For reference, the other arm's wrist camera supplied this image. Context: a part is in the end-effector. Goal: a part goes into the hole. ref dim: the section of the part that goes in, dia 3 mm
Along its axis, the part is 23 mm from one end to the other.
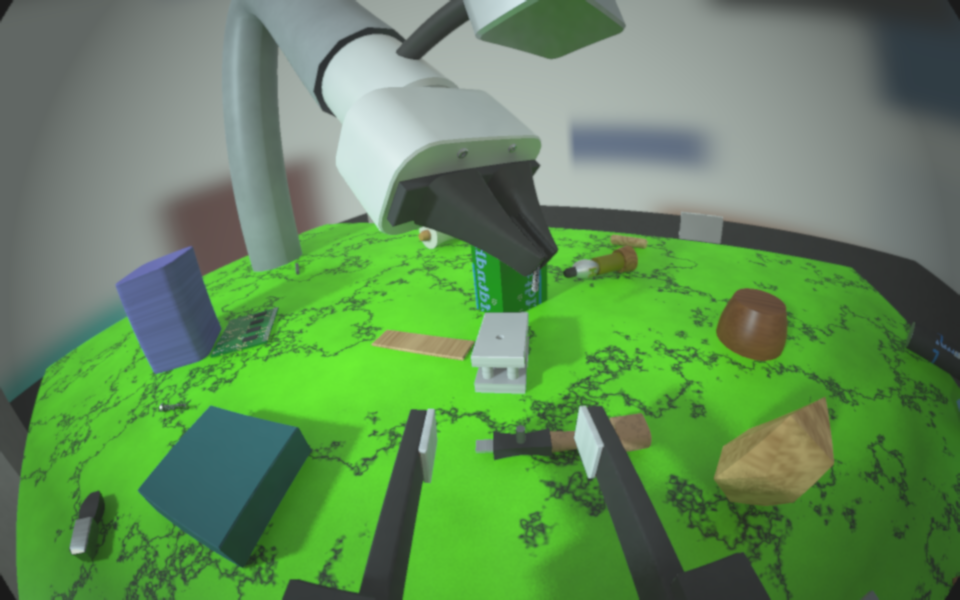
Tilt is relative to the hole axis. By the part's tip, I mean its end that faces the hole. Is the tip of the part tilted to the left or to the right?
The tip is tilted to the left.
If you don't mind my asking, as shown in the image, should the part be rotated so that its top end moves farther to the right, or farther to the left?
Its top end should move 4° farther to the left.
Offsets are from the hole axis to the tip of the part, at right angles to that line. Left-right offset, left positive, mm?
-17.5 mm
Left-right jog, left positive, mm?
17.5 mm
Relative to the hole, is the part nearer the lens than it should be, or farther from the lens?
Farther
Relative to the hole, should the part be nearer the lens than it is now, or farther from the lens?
Nearer
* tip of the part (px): (535, 289)
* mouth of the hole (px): (499, 337)
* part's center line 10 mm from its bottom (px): (536, 272)
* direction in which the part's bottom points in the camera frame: [0.04, 0.77, 0.63]
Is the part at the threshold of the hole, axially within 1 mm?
no
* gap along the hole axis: 14.6 mm
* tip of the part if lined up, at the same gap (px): (497, 308)
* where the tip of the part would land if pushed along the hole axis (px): (535, 316)
